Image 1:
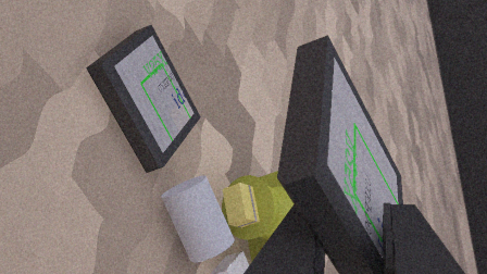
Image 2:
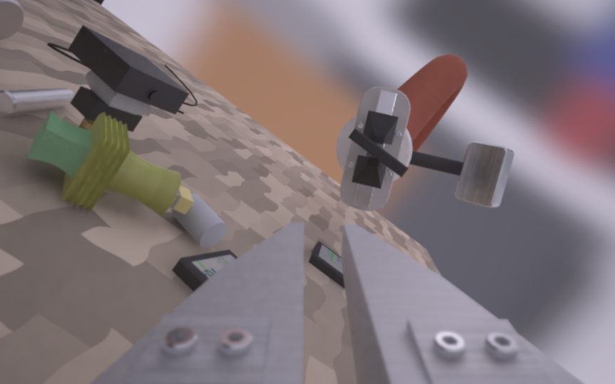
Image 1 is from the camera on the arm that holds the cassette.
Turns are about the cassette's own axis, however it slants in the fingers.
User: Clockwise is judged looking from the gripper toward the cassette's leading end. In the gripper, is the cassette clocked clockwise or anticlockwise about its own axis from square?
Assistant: Anticlockwise

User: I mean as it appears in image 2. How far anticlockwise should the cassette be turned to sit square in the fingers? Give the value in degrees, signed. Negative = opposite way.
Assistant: 24

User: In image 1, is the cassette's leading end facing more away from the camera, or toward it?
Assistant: Away

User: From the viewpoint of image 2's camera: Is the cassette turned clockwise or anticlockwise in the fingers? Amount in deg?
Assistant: Clockwise, 24°

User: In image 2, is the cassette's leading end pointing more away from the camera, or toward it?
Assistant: Toward
